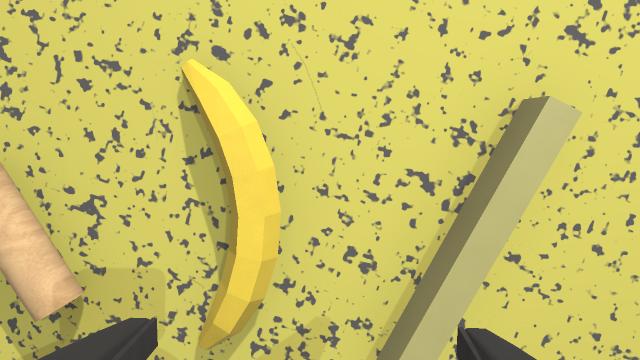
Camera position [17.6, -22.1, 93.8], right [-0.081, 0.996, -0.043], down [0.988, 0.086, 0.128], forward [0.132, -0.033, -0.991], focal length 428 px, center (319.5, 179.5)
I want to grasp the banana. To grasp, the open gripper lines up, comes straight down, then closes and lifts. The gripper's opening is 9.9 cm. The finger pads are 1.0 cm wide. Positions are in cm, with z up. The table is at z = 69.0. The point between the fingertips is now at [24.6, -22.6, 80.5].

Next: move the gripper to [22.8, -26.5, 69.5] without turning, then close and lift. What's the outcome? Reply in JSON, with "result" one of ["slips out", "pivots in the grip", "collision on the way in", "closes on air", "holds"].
{"result": "holds"}

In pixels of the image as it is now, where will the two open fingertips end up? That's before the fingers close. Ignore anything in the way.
[173, 206] and [341, 209]

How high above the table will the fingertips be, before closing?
0.5 cm

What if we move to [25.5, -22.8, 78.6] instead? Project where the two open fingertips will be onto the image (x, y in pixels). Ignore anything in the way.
[174, 330] and [435, 338]
